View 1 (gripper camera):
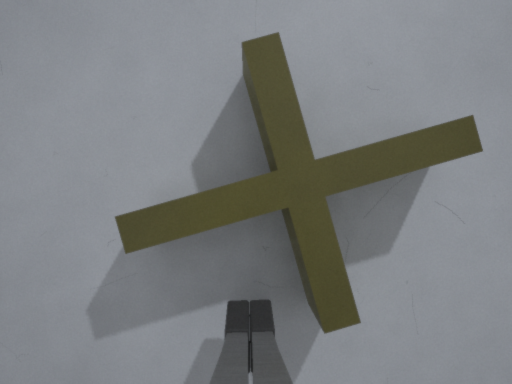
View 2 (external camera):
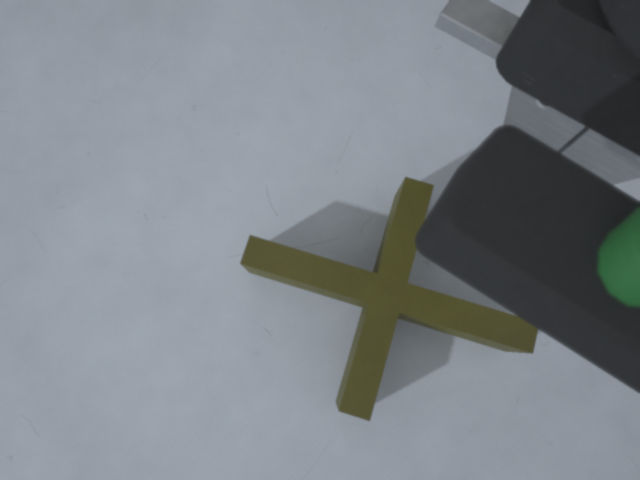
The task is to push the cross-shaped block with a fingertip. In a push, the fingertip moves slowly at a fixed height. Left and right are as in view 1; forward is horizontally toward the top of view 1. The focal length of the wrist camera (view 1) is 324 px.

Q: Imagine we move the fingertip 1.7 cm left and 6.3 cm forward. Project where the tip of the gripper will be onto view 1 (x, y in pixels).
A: [209, 174]

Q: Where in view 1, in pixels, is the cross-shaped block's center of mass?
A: [295, 184]

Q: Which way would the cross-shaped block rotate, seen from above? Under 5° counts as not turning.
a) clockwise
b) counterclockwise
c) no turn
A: a

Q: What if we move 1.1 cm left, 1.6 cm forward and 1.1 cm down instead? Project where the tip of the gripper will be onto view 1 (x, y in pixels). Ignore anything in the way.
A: [226, 277]

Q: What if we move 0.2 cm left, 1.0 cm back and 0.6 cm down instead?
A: [245, 336]

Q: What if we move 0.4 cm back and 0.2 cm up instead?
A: [249, 330]
